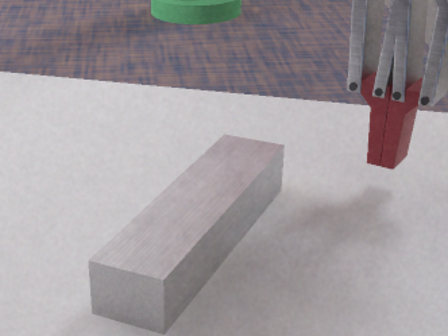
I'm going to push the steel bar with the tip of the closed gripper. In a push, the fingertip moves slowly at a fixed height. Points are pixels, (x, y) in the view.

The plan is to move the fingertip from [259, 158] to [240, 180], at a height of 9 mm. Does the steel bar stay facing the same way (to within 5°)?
Yes.
